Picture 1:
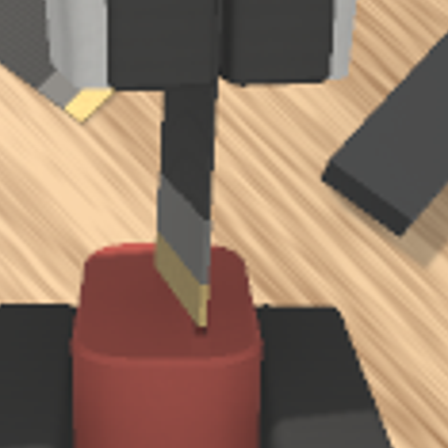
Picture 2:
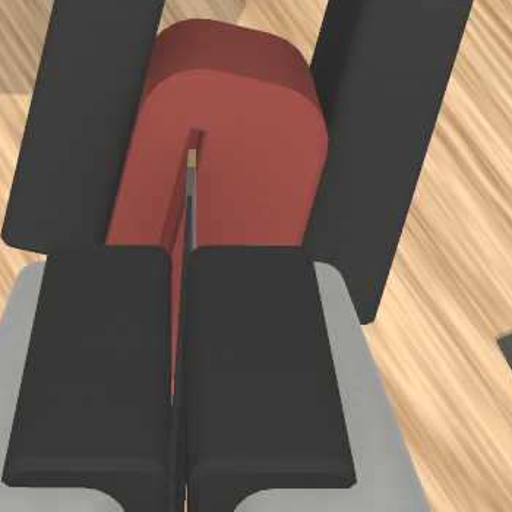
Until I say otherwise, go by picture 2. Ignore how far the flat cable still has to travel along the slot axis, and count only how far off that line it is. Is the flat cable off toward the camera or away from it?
away
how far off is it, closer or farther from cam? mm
farther, 1.5 mm
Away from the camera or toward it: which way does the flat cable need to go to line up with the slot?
toward
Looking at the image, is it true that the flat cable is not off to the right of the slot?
No
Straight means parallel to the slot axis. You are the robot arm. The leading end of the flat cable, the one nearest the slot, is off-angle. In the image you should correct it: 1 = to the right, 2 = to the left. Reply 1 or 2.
2
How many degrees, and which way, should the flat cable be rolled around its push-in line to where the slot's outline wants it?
13.5° clockwise.
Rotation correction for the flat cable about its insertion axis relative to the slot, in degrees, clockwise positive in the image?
+13.5
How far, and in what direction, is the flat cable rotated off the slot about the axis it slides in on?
13.5 degrees counterclockwise
